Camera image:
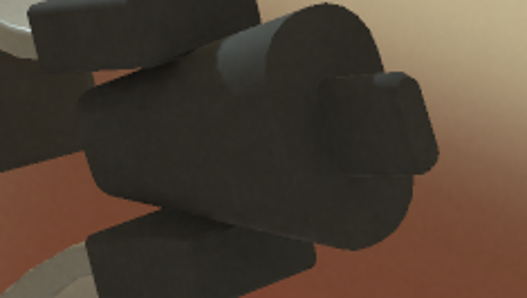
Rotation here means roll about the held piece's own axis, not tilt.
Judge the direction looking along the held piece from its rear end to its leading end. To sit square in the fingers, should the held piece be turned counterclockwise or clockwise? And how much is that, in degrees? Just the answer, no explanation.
counterclockwise, 4 deg
